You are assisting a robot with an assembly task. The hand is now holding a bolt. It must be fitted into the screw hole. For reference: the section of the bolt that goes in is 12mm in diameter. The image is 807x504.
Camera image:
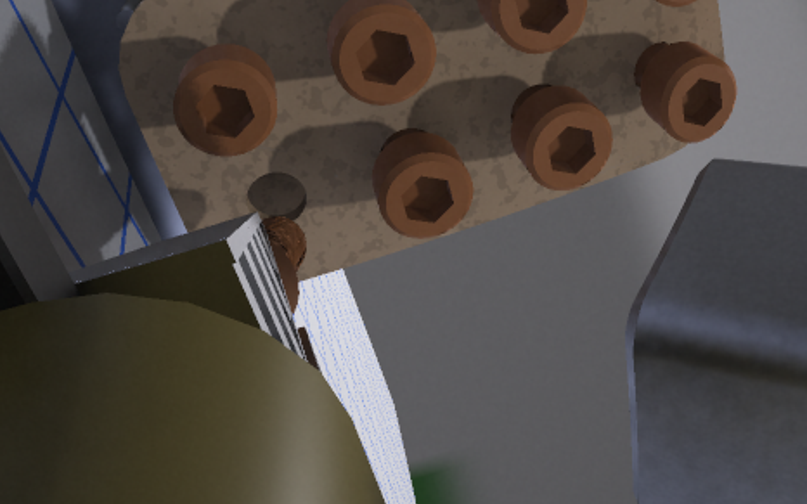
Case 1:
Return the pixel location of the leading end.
(277, 244)
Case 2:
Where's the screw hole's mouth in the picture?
(276, 199)
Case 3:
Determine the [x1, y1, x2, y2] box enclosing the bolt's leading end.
[249, 216, 306, 272]
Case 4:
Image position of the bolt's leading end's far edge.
(277, 273)
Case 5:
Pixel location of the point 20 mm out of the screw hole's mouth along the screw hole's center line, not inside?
(279, 249)
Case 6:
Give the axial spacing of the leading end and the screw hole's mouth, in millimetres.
17 mm
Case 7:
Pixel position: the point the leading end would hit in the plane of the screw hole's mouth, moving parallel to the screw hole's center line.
(275, 203)
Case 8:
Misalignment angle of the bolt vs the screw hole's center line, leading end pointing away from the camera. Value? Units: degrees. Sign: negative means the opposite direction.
18
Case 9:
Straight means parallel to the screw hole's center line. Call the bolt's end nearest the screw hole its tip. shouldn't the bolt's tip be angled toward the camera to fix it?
yes
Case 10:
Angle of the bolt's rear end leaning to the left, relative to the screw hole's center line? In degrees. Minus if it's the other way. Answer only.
12
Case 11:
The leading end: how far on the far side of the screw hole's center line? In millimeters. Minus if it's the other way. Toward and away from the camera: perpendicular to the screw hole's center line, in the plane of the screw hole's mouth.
1
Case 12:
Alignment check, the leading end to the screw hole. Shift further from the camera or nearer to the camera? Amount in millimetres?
Nearer, 1 mm
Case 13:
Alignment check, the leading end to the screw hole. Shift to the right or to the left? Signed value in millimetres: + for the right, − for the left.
0
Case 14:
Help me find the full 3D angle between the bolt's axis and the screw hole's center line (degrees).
22°
